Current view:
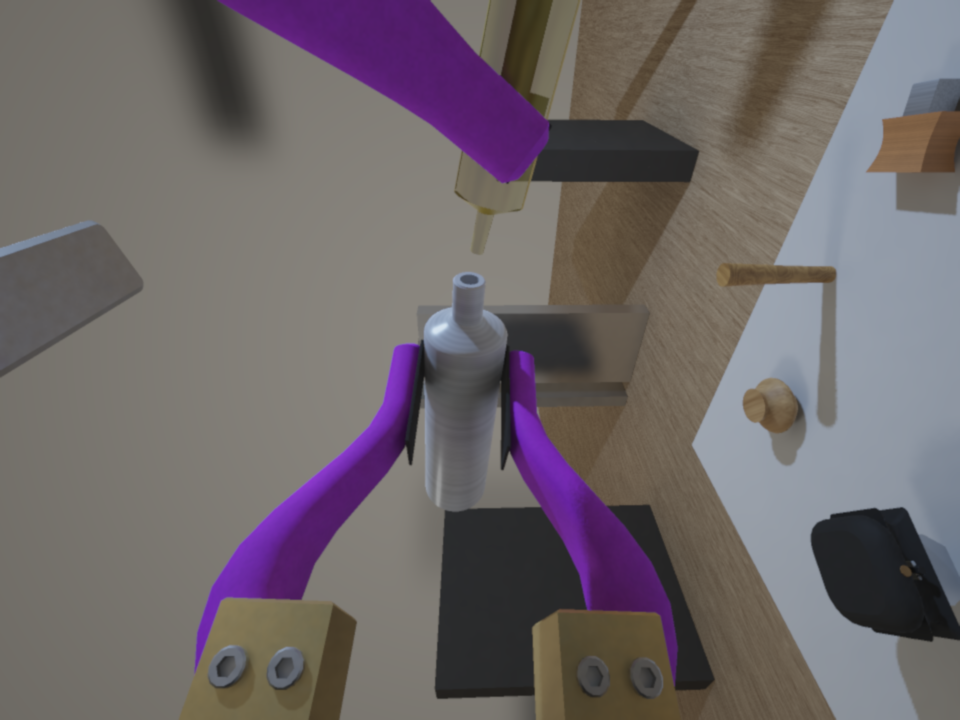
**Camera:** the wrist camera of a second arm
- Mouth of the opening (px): (469, 279)
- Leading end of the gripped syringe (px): (476, 251)
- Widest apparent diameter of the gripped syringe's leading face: 13 px
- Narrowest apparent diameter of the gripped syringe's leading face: 5 px
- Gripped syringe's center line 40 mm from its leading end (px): (522, 52)
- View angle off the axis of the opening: 59 degrees
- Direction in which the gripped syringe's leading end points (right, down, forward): [-0.23, 0.82, 0.53]
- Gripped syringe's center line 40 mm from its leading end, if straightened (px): (492, 46)
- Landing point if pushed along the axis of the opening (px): (475, 268)

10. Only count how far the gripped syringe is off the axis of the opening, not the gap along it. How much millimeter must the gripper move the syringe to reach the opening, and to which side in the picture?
1 mm to the left

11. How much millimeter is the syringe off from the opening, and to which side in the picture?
1 mm to the right

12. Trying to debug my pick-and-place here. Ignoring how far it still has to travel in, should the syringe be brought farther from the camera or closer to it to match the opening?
Closer

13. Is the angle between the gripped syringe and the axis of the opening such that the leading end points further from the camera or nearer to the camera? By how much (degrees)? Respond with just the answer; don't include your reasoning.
Nearer, 6 degrees

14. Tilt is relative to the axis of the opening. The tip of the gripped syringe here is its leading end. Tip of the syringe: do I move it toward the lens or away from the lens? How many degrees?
Away from the lens, 6°

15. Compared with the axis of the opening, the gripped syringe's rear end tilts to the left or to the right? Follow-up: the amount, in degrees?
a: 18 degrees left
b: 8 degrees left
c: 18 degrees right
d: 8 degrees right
d
